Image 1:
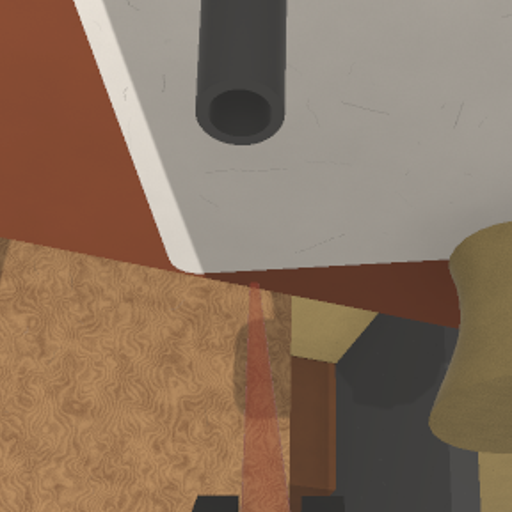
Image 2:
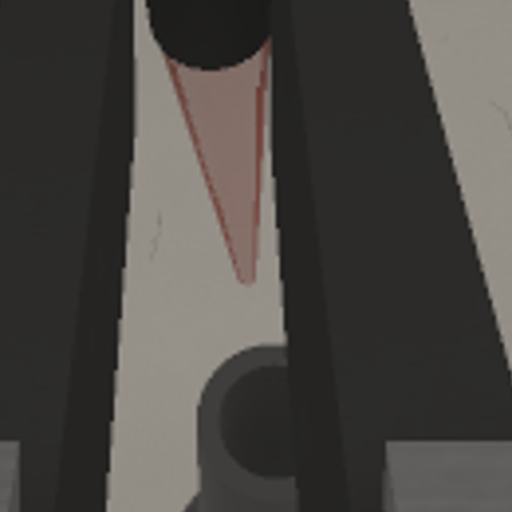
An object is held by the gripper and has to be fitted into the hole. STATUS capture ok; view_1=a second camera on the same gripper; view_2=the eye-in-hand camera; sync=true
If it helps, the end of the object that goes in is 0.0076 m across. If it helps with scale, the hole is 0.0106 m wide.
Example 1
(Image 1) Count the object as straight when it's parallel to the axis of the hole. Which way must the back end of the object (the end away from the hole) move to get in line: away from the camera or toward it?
Toward it
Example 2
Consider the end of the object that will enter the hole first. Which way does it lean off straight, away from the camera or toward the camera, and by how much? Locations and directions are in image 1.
Toward the camera, 2°
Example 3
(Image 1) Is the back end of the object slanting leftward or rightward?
It slants rightward.
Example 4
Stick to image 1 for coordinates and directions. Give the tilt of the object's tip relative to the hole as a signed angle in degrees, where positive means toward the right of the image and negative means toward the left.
-4°
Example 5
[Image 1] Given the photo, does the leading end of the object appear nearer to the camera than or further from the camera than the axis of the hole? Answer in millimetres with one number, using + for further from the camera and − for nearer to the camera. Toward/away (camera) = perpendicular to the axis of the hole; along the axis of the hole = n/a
+2
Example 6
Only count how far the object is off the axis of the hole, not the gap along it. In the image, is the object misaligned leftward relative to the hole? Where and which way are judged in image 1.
No
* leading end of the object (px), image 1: [254, 285]
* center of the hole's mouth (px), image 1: [240, 113]
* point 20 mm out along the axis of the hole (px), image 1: [236, 217]
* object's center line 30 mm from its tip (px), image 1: [263, 466]
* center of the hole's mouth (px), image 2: [275, 421]
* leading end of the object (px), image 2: [246, 276]
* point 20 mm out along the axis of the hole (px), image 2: [280, 346]
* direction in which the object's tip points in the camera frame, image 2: [0.07, 0.61, 0.79]
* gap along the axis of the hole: 31 mm
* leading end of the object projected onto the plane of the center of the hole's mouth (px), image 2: [243, 401]
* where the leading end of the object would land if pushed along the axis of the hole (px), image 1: [258, 121]
